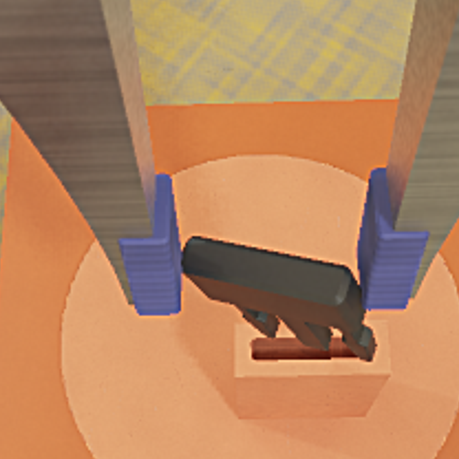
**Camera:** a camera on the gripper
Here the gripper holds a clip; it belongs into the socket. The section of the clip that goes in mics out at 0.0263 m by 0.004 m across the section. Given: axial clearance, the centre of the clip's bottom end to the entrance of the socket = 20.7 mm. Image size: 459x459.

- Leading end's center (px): (319, 339)
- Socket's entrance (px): (311, 348)
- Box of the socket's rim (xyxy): [250, 335, 373, 360]
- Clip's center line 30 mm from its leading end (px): (275, 287)
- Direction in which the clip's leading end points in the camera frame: [0.34, 0.36, 0.87]
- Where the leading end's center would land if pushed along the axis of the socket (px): (312, 365)
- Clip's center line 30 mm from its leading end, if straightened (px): (331, 290)
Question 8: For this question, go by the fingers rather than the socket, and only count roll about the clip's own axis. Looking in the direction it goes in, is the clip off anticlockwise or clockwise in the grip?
clockwise
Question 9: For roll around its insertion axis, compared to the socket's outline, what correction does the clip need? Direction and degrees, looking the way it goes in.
Counterclockwise 20.6°
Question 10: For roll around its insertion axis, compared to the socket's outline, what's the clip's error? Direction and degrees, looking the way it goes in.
Clockwise 20.6°
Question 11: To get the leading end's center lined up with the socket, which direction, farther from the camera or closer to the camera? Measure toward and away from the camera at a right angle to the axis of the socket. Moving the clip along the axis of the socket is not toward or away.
Farther
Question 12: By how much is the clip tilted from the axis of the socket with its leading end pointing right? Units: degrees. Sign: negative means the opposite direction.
18.3
